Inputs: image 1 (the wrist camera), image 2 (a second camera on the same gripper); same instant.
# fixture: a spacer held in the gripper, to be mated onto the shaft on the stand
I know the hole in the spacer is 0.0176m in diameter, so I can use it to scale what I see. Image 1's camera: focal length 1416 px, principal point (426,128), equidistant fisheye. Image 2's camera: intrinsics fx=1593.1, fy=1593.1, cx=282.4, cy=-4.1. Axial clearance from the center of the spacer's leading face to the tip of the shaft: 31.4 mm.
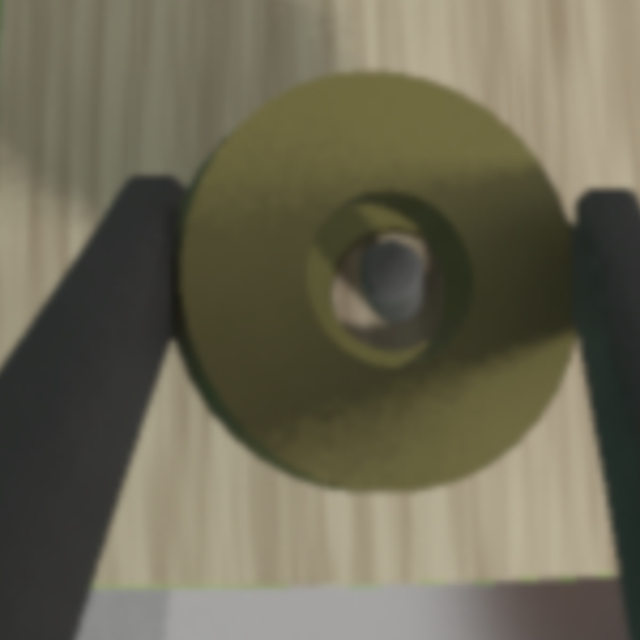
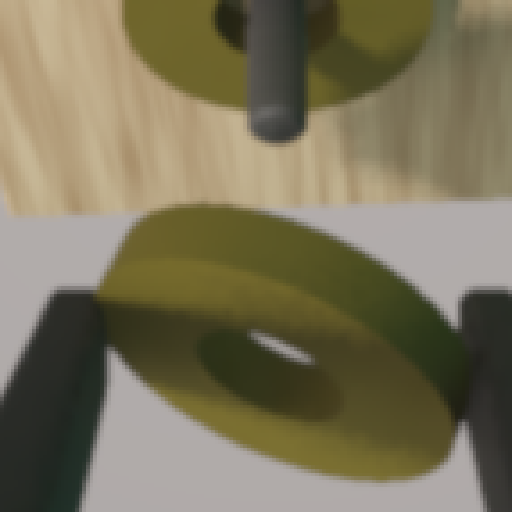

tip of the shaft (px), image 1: (391,269)
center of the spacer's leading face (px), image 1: (366,287)
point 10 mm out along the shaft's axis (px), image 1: (389,258)
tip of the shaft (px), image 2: (277,130)
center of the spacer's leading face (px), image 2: (294,320)
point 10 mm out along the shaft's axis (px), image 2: (277,195)
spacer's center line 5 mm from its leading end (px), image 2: (277,358)
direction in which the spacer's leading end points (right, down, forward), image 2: [0.37, -0.71, 0.60]
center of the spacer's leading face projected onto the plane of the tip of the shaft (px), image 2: (292,99)
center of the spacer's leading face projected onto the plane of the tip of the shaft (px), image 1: (374,319)
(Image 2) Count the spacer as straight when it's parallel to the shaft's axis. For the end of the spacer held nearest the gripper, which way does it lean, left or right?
left
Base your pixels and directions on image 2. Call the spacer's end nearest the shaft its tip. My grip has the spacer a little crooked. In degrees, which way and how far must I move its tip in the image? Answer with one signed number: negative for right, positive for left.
22°
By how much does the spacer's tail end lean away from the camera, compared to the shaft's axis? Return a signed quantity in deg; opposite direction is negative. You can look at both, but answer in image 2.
2
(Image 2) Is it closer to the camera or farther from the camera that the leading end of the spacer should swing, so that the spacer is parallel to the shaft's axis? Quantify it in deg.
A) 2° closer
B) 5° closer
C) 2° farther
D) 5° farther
C
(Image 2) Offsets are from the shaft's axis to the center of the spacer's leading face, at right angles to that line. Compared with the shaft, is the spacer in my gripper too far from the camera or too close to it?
It's too close to the camera.
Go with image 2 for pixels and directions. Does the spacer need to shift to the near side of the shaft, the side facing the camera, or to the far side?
far
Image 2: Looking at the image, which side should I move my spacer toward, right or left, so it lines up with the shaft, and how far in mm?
Left, 1.9 mm
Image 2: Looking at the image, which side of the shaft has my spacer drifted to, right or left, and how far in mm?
Right, 1.9 mm
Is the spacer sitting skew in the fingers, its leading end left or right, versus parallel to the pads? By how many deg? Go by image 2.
22° right
